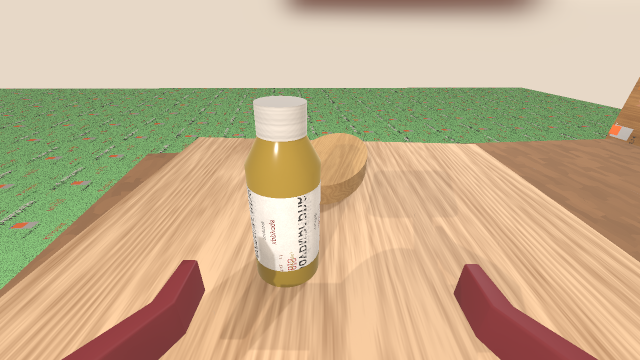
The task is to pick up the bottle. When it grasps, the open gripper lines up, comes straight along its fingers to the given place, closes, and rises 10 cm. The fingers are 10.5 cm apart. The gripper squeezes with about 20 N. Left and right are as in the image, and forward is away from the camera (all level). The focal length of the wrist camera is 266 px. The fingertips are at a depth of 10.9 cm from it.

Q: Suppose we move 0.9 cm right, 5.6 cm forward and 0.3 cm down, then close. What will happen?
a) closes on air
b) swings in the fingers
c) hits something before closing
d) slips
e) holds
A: c
